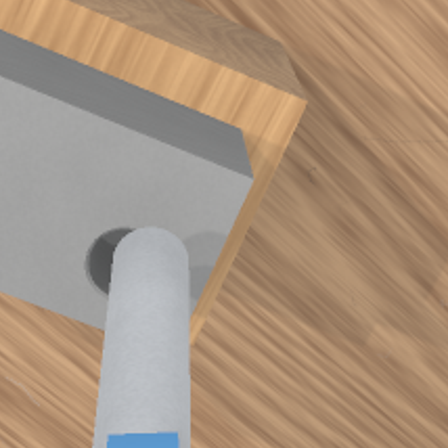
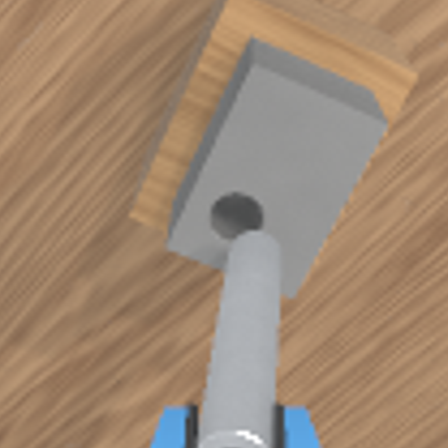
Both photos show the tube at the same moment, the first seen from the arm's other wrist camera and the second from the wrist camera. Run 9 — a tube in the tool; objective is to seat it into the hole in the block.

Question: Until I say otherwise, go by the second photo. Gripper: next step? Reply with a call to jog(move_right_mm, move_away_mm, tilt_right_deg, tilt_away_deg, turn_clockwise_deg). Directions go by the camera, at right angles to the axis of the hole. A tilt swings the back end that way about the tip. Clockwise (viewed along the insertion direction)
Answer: jog(-4.6, -4.9, 3, 2, 0)
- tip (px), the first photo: x=150, y=262
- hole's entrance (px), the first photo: x=124, y=265
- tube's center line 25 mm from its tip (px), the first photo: x=147, y=329
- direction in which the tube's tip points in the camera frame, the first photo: [0.03, -0.54, 0.84]
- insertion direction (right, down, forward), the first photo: [0.00, -0.49, 0.87]
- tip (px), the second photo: x=255, y=254
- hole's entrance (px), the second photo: x=236, y=219
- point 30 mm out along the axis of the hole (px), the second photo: x=236, y=269
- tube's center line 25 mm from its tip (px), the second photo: x=250, y=298
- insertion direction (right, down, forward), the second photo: [0.00, -0.54, 0.84]
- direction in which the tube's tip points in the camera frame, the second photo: [0.06, -0.51, 0.86]
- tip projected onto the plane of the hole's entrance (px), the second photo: x=254, y=236
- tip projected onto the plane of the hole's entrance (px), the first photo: x=150, y=239
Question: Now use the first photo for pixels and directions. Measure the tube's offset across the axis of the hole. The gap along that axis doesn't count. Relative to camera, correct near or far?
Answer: Far
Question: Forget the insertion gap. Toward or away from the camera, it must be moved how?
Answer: Away from the camera
